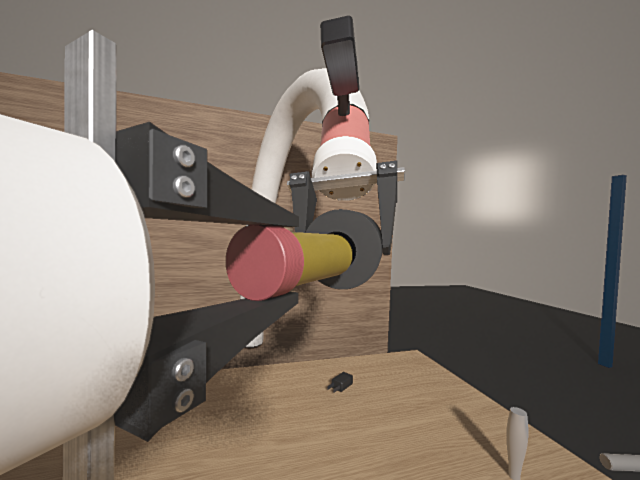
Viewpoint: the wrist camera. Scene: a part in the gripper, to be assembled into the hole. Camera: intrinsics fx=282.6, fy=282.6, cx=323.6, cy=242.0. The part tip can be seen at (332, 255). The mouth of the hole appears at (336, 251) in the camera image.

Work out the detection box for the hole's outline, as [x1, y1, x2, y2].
[317, 231, 356, 270]
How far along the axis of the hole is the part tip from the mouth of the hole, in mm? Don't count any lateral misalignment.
Can't tell exactly from nearly end-on: about 10 to 35 mm. A side view would help.
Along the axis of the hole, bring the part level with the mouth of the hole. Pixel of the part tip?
(337, 252)
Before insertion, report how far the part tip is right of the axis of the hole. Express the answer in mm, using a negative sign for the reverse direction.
1.0
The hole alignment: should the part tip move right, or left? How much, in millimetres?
left, 1.0 mm
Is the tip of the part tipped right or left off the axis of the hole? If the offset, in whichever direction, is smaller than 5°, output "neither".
right
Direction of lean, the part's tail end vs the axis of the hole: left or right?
left
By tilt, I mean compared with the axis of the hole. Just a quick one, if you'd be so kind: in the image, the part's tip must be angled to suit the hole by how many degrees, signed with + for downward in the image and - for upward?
-4°
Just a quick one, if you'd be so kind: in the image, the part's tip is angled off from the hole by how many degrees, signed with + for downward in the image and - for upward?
+4°
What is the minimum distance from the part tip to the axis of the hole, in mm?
1.3 mm
